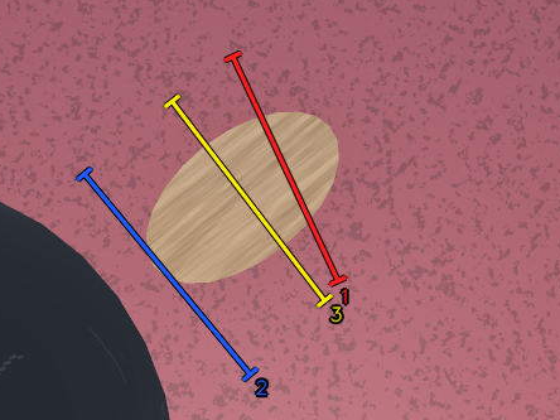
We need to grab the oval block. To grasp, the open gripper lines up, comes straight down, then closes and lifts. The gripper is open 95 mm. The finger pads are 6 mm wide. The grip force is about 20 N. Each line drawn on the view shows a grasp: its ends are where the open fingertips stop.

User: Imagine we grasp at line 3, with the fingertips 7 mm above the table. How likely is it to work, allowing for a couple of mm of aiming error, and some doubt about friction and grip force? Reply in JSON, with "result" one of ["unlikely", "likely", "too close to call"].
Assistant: {"result": "likely"}
